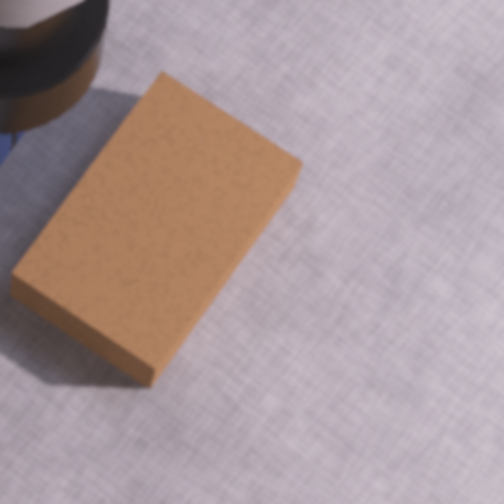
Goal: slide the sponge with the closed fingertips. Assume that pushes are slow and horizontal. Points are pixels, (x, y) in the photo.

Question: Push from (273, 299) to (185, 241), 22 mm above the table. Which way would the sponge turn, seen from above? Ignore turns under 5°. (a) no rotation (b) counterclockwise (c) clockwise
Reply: a
